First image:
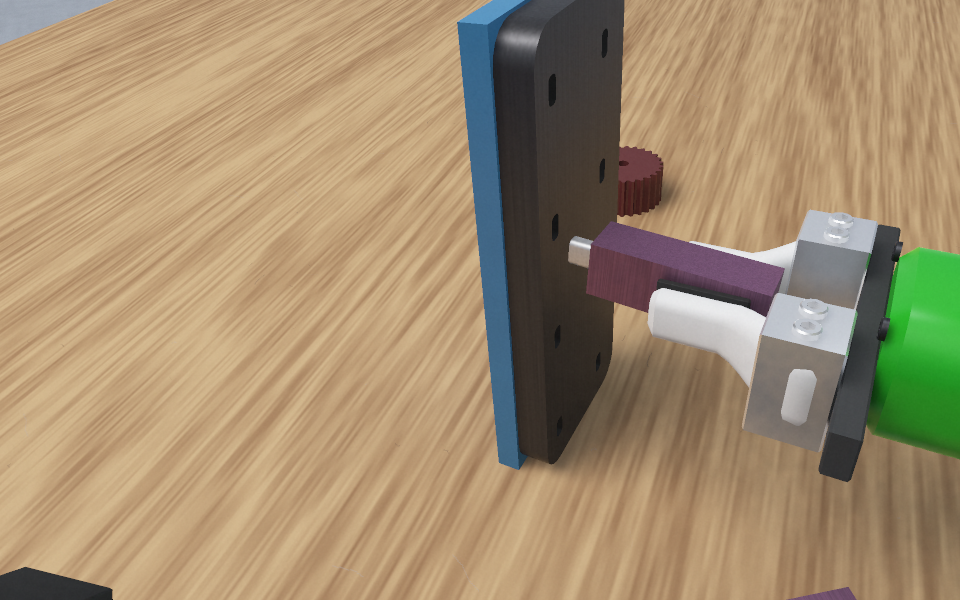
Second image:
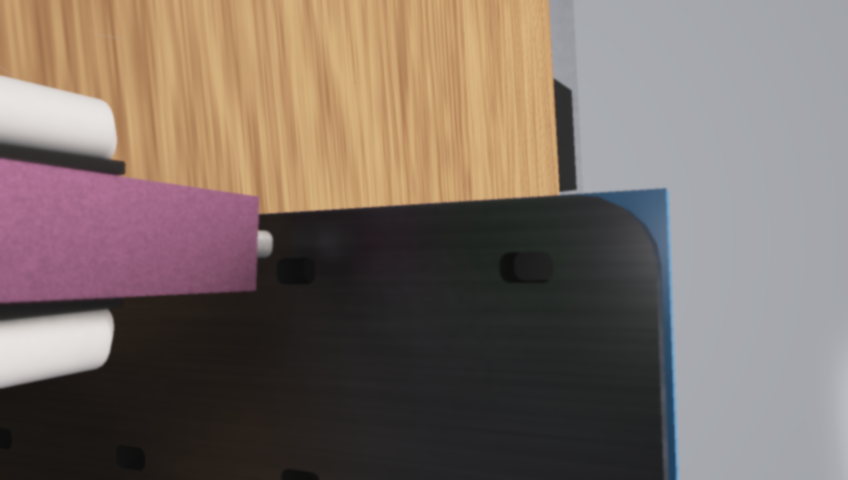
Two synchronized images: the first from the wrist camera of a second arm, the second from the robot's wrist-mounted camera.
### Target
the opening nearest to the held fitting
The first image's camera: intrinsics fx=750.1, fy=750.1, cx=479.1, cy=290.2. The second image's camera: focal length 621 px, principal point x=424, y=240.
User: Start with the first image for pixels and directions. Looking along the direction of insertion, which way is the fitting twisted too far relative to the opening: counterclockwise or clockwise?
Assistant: clockwise

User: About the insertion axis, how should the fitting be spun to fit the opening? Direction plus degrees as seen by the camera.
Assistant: CCW 3°

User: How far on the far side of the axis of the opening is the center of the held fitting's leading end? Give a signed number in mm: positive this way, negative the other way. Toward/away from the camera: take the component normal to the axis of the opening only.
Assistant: -2.2

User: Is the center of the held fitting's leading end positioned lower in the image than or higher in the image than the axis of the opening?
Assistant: Lower

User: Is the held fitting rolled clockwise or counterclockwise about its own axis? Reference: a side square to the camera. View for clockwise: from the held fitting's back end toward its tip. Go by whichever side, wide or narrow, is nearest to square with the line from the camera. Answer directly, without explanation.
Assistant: Counterclockwise

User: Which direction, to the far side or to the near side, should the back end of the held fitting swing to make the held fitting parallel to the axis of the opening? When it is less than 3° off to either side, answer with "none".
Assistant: none

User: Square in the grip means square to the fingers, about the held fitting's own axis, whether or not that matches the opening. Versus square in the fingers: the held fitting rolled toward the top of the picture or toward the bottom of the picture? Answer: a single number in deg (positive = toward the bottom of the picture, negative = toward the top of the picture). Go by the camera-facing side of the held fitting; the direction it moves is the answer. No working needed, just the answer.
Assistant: 0

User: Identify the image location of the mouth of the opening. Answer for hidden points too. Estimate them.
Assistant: x=555, y=227

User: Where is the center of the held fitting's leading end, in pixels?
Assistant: x=571, y=249

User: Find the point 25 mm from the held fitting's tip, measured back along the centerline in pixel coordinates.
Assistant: x=658, y=274

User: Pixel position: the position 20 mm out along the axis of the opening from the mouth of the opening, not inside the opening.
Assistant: x=623, y=241

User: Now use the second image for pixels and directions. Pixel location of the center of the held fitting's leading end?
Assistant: x=254, y=244

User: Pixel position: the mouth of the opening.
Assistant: x=295, y=271

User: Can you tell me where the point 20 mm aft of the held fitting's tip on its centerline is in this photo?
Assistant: x=150, y=239

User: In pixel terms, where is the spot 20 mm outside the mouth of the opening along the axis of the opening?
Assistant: x=211, y=276

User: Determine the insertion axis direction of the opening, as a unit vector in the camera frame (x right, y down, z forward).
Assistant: [0.41, 0.01, 0.91]

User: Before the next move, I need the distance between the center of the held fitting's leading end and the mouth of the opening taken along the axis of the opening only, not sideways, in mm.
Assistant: 7.0

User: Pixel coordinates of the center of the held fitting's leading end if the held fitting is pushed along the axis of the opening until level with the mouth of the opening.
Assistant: x=281, y=244

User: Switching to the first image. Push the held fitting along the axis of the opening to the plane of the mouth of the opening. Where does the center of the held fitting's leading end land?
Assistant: x=548, y=244
